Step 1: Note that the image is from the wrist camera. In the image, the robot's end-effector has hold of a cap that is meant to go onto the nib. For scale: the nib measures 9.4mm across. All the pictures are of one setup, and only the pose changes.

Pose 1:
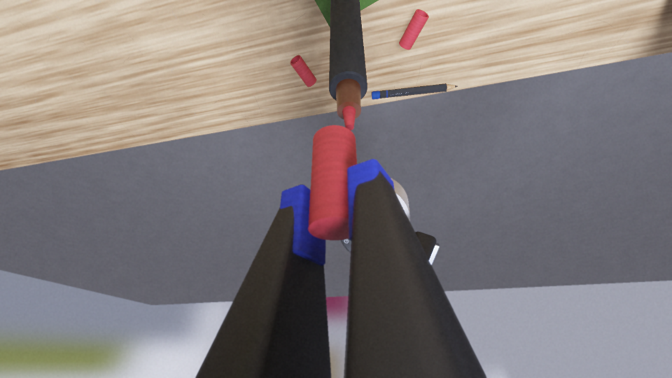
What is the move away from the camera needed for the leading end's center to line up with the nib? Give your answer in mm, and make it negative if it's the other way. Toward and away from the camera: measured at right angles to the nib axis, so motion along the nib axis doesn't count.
-1.0
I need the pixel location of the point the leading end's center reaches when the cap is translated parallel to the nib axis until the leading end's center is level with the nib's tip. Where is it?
[334, 130]
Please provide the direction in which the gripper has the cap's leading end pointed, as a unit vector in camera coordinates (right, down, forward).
[-0.01, -0.83, 0.56]

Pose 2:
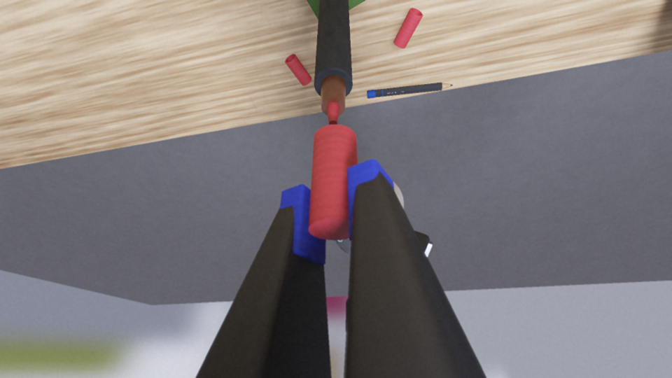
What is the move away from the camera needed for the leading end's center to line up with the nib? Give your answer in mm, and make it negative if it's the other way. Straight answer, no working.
-1.3
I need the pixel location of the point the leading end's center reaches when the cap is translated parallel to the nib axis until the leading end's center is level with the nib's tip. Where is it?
[335, 126]
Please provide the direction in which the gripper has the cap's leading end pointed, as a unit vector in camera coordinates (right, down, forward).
[0.00, -0.84, 0.54]

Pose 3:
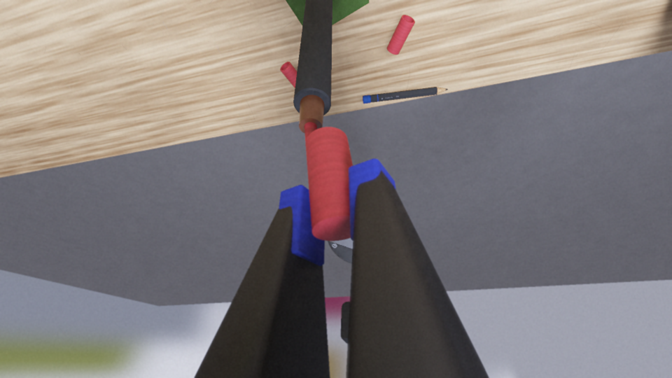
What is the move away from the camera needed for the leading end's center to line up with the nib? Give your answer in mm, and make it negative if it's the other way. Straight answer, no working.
3.7
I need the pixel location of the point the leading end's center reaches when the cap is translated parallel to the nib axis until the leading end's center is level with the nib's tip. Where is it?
[326, 136]
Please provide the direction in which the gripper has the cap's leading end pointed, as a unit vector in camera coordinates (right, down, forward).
[-0.12, -0.81, 0.57]
